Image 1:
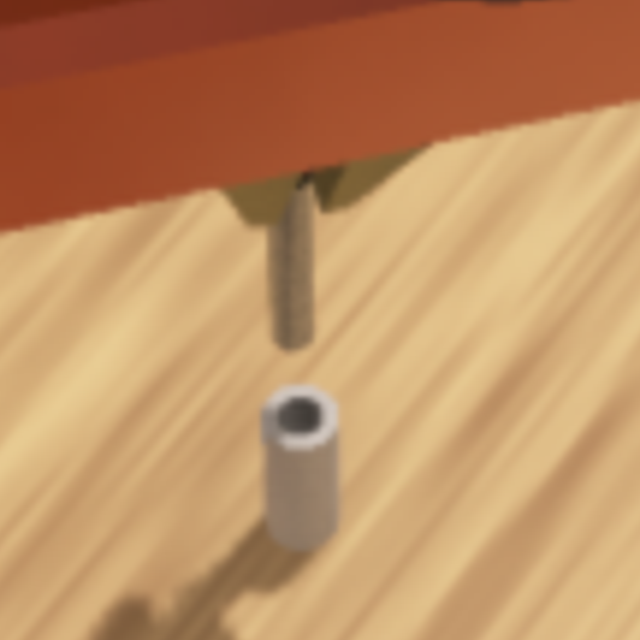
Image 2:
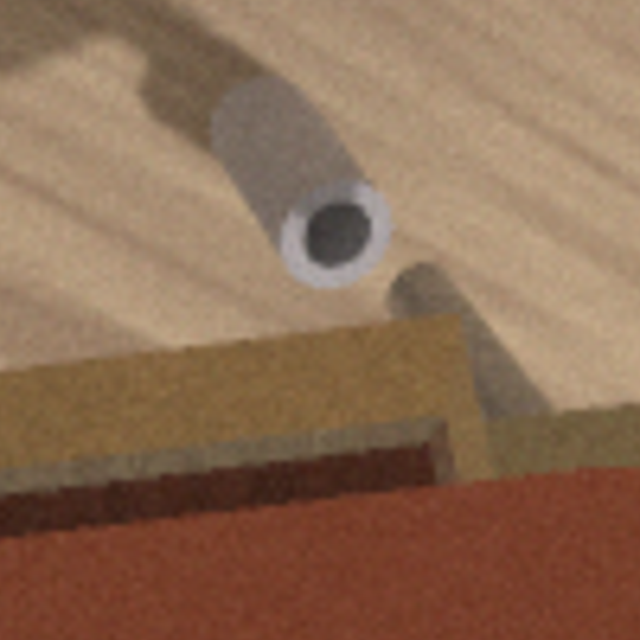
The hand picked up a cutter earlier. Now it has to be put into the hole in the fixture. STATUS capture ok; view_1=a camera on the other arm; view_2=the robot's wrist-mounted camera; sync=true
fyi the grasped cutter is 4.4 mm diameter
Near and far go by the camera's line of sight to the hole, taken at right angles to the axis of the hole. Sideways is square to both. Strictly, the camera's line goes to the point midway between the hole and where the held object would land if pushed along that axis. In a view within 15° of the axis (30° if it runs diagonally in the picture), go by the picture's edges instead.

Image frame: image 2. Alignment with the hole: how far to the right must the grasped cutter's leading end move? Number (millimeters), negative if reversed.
-2

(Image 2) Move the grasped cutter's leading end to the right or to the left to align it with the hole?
left
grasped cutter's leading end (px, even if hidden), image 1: (292, 336)
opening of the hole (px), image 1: (300, 416)
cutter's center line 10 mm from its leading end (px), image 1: (290, 269)
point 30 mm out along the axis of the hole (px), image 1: (295, 218)
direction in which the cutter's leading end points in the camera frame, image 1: [0.00, 0.52, 0.85]
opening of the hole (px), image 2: (336, 234)
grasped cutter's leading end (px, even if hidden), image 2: (416, 291)
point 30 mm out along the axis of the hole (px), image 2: (495, 462)
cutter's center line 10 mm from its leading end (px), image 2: (473, 365)
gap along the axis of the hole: 10 mm
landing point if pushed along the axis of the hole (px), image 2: (366, 223)
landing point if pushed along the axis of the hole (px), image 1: (294, 399)
